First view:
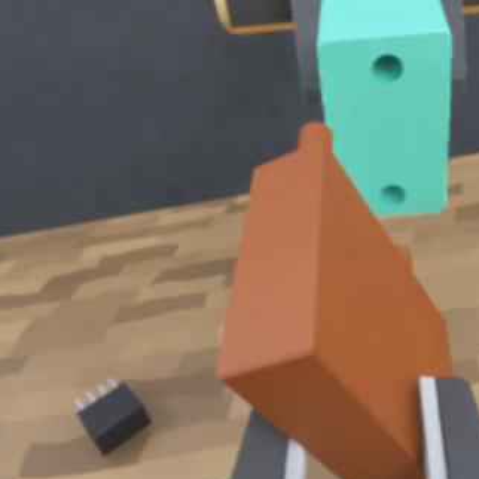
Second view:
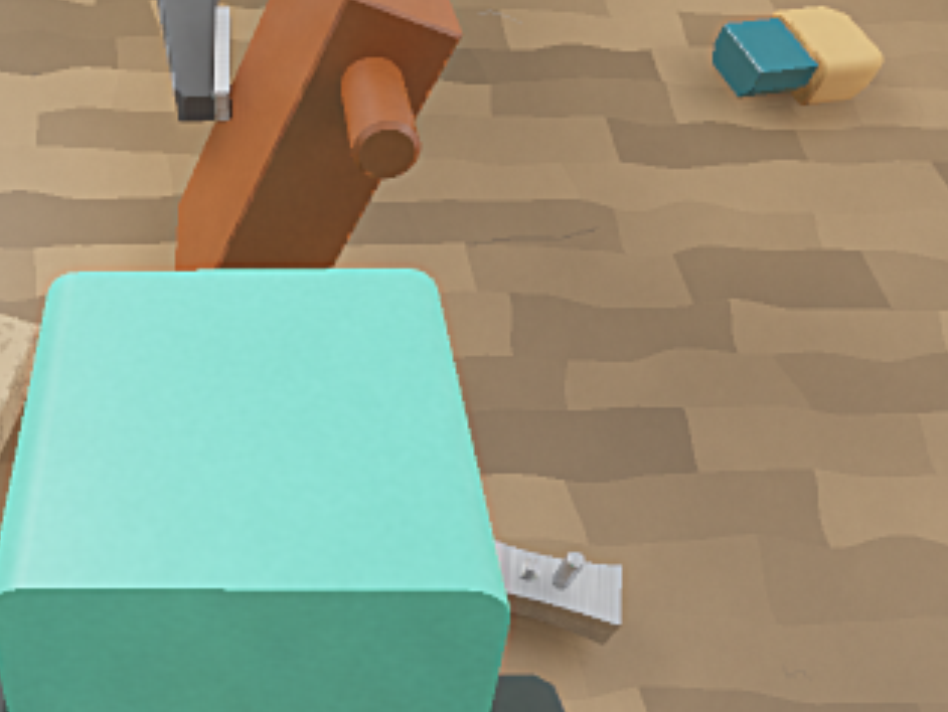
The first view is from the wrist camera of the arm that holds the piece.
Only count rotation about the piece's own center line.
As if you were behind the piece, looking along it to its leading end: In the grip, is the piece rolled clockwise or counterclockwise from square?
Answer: counterclockwise
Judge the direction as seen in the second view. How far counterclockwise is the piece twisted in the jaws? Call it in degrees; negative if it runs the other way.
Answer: -25
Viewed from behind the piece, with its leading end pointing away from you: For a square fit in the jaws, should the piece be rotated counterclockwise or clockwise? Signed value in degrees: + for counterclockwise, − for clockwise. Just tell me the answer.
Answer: -25
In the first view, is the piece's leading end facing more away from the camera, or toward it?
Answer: away
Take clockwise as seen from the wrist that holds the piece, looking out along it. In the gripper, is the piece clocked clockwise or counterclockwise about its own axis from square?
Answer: counterclockwise
